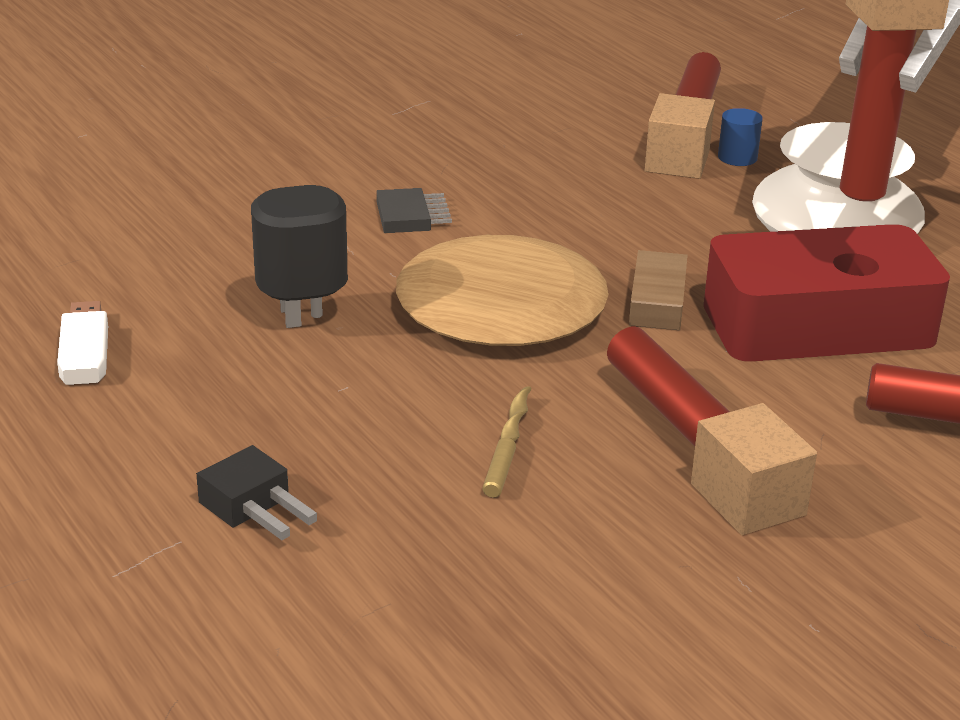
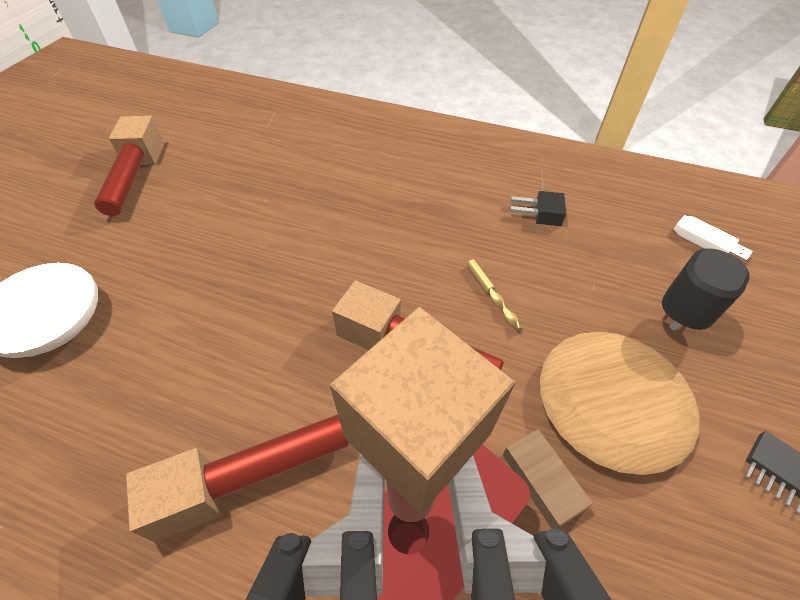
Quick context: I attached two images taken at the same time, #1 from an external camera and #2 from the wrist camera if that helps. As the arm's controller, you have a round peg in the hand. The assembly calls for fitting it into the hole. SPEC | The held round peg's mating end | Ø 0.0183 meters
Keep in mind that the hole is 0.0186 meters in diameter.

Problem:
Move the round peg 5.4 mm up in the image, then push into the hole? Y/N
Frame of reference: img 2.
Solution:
No. That move goes the wrong way. Tilt the round peg's upper end 2° up in the image, pivoting on its tip. Shift the round peg 5.4 mm down in the image. Then push it straight in.
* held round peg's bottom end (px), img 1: (862, 193)
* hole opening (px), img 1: (856, 264)
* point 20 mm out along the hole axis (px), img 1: (863, 221)
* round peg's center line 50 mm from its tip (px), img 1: (883, 74)
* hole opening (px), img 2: (408, 531)
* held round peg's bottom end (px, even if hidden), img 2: (410, 497)
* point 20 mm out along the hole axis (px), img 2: (409, 521)
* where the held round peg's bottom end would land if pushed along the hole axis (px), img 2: (409, 518)
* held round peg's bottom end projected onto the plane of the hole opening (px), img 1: (849, 269)

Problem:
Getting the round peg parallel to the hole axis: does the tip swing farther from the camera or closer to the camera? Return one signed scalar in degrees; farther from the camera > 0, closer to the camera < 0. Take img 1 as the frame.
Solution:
2

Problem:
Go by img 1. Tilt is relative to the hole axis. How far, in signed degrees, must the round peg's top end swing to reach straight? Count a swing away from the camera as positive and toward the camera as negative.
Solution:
-2°
